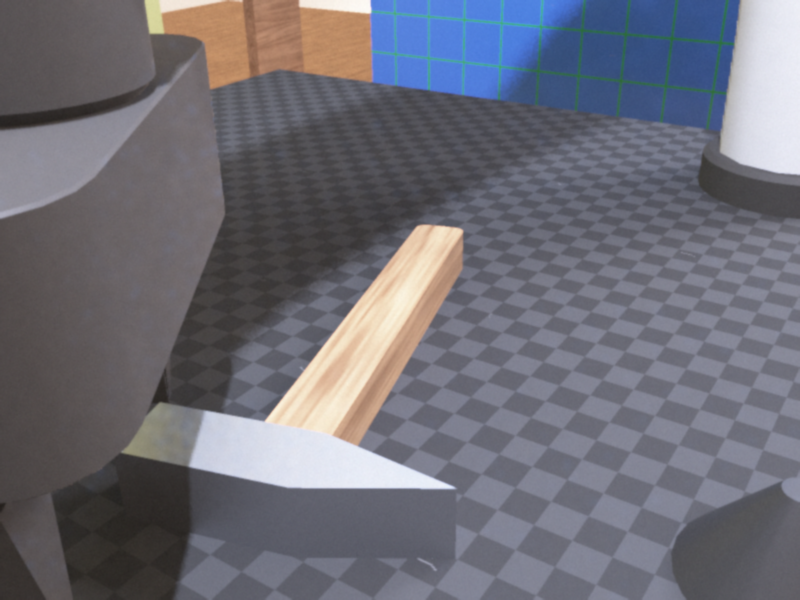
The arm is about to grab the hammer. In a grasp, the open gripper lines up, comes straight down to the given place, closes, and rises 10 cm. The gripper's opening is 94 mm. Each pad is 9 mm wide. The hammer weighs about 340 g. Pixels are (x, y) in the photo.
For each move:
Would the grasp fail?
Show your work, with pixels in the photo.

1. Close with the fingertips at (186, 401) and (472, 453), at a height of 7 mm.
Way in: clear.
The fingers overlap it by 10 mm from their tips.
Width at the pads: 20 mm
Once gripped, the pads press on it head-on.
Weight: about 340 g
Center of mass: (277, 462), 24 mm horizontally from the middle of where it's gripped
The pads can hold that.
Answer: No.
